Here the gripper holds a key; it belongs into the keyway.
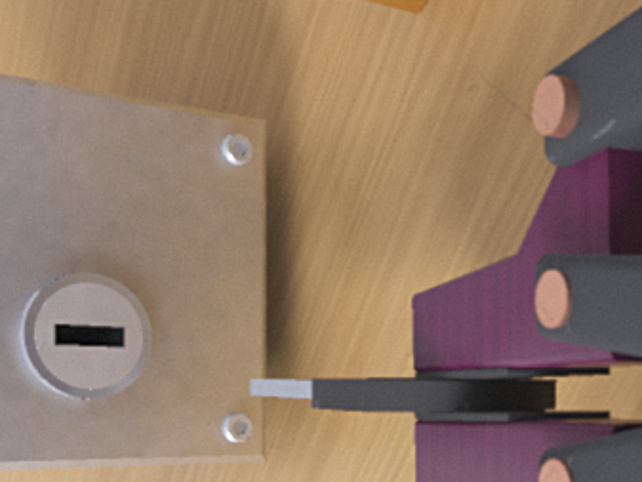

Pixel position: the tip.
(271, 386)

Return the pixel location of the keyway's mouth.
(90, 335)

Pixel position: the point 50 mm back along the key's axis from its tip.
(469, 394)

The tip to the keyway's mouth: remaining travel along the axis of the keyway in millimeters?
15.4 mm

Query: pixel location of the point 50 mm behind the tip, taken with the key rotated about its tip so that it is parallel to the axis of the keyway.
(489, 386)

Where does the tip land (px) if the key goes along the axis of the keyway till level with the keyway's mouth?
(223, 386)

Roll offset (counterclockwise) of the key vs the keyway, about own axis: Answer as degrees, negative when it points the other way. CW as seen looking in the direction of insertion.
+1

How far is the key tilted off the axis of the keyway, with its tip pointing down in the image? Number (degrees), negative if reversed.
-1

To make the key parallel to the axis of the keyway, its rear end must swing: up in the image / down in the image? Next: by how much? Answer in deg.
Up, 1°

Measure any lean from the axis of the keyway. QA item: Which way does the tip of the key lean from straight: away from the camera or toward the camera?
The tip leans 3° away from the camera.

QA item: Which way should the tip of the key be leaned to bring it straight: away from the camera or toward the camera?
The tip should be leaned 3° toward the camera.

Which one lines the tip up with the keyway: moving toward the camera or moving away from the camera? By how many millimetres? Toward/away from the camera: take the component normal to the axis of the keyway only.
Toward, 19.1 mm

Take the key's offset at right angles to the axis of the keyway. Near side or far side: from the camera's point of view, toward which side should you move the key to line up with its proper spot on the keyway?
Near side
